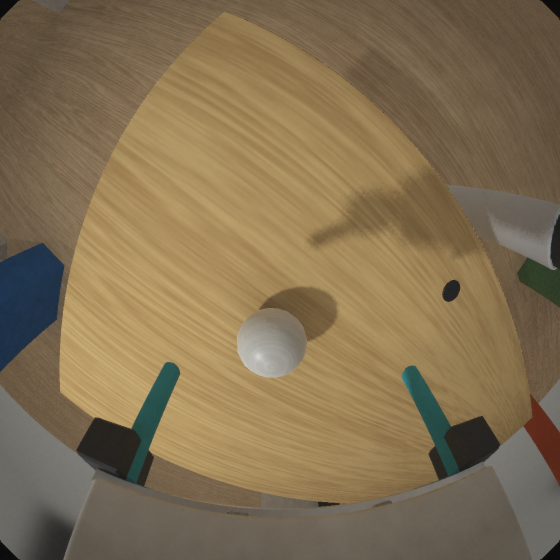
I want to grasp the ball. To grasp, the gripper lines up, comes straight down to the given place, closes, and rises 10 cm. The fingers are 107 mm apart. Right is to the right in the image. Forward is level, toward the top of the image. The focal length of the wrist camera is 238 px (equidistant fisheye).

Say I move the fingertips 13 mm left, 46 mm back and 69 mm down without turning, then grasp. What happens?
It's held firmly, and lifts cleanly.
